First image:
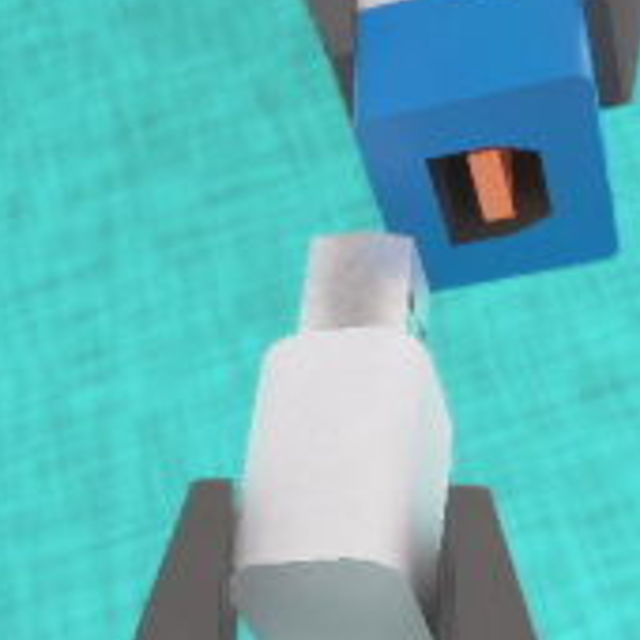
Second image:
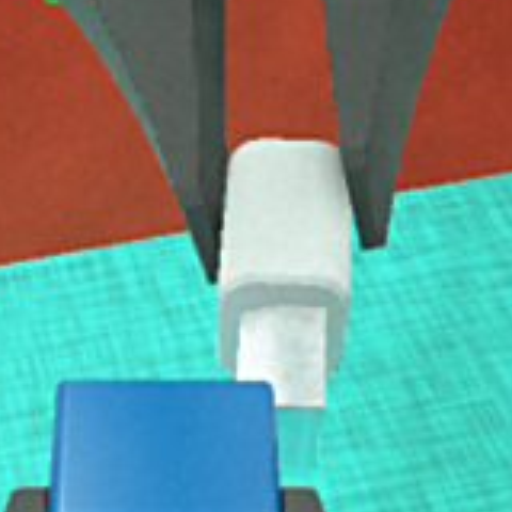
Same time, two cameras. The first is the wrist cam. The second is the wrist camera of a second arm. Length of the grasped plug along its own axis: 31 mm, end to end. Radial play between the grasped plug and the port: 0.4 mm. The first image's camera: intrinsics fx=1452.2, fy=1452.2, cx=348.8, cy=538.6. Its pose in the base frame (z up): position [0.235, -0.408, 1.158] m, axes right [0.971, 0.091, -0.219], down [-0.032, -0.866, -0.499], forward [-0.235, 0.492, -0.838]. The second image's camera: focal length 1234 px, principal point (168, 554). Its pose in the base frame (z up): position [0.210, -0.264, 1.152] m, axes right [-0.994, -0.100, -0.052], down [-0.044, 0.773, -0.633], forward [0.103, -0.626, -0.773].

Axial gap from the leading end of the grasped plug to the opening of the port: 3.2 mm
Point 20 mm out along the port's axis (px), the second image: (165, 281)
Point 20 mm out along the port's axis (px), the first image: (504, 401)
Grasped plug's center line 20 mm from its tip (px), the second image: (283, 274)
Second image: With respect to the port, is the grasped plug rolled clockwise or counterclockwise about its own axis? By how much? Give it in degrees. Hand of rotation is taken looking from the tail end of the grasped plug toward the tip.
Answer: 1° clockwise
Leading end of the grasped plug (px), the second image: (277, 438)
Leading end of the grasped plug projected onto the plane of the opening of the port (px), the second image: (279, 468)
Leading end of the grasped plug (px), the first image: (373, 268)
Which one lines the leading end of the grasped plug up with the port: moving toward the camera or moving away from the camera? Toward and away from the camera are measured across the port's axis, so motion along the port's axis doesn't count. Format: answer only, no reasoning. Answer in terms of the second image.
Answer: Toward
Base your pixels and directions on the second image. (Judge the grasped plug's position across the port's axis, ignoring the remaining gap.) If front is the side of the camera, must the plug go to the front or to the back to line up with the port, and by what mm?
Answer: To the front, 2.6 mm.
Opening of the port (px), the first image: (491, 193)
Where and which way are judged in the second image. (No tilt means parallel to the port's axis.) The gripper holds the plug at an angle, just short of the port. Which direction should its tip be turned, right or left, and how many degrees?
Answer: Right, 5 degrees
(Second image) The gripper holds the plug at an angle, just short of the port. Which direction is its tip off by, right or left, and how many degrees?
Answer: Left, 5 degrees
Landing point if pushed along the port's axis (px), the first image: (374, 238)
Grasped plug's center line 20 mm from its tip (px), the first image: (349, 482)
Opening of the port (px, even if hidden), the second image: (165, 452)
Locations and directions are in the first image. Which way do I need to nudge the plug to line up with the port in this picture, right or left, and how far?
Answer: Right, 8.8 mm
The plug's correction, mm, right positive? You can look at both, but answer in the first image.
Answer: 8.8 mm
